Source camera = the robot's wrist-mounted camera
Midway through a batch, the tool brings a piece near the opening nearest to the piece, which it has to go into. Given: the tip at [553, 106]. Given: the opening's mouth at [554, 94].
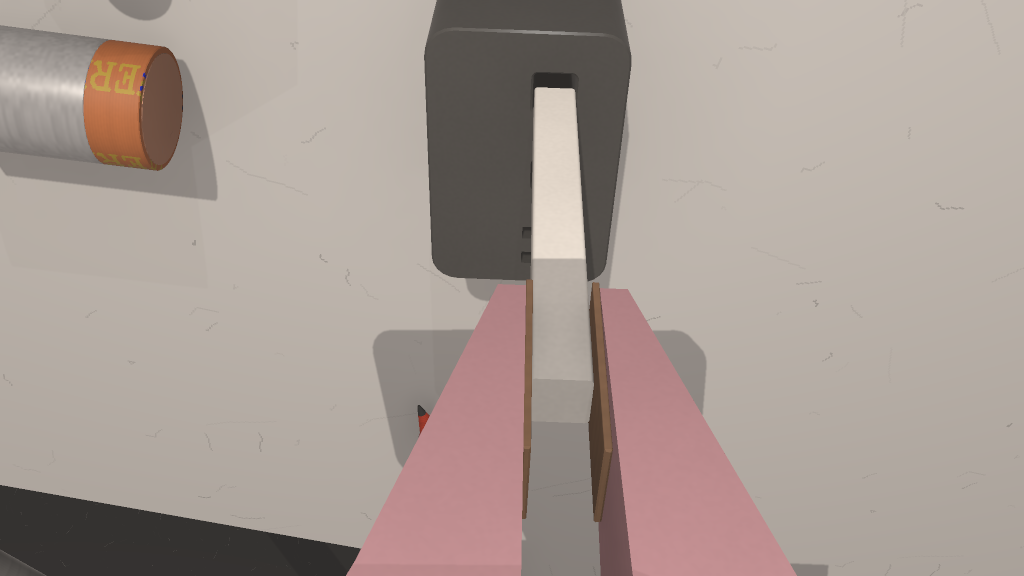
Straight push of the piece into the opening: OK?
Yes. It's lined up and straight, so slide it straight in.
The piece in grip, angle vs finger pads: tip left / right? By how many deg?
0.0°
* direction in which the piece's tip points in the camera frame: [0.03, -0.64, 0.77]
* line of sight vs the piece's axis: 27.9°
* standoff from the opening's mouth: 5.0 mm
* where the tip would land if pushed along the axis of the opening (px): [553, 93]
